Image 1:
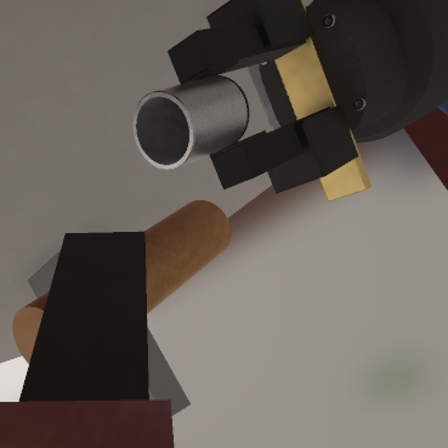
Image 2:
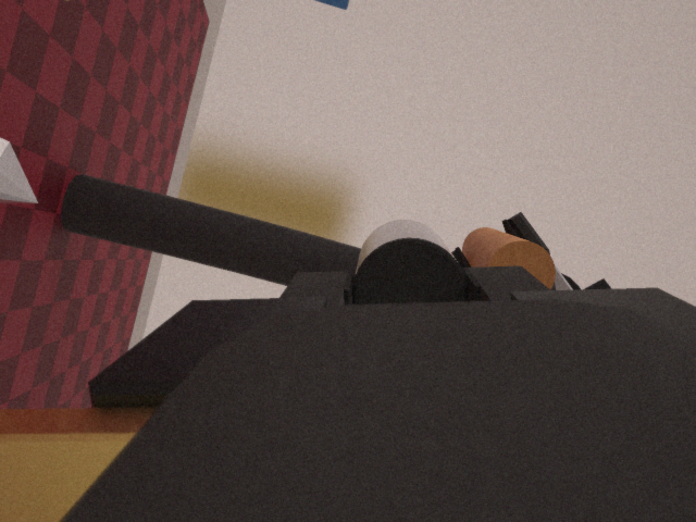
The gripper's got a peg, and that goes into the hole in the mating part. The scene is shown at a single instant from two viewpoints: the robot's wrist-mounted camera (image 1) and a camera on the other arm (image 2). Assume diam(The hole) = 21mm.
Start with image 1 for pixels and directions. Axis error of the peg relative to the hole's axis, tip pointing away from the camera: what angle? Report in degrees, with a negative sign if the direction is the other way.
5
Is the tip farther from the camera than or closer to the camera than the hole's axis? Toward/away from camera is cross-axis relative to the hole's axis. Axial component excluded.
closer
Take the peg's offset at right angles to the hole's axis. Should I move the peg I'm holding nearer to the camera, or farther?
I should move it farther.
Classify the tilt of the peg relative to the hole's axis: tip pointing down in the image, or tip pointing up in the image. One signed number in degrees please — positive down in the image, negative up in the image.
-3
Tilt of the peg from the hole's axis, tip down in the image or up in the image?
up
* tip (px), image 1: [204, 228]
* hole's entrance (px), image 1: [161, 131]
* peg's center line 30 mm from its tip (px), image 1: [151, 266]
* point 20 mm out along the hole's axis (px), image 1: [119, 146]
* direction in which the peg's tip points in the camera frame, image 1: [0.57, -0.42, 0.71]
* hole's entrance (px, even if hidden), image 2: [403, 264]
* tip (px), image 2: [521, 273]
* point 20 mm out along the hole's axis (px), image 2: [401, 250]
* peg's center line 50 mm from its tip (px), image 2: [493, 255]
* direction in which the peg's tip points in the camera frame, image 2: [-0.12, 0.11, -0.99]
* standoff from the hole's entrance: 5 mm
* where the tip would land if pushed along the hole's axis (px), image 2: [526, 278]
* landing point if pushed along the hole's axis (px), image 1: [213, 223]
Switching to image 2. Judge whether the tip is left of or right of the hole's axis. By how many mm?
right, 33 mm
